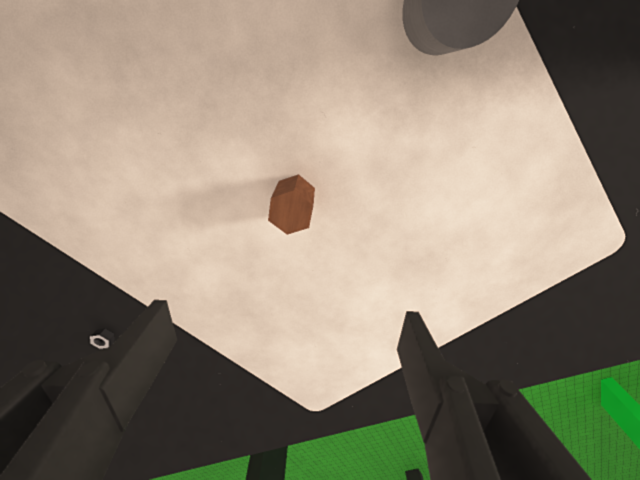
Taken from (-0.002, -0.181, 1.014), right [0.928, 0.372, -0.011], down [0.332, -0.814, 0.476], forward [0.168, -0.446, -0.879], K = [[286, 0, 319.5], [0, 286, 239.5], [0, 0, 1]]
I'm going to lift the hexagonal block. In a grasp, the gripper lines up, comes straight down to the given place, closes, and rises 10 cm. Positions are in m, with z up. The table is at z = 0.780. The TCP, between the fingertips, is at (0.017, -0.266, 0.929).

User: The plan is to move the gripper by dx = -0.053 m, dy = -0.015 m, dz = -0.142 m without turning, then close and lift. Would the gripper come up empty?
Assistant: Yes.

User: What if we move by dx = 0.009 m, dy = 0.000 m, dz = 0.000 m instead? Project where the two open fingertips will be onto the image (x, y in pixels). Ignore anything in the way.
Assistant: (194, 327) and (420, 337)

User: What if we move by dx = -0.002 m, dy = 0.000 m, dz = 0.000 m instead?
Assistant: (168, 320) and (397, 330)
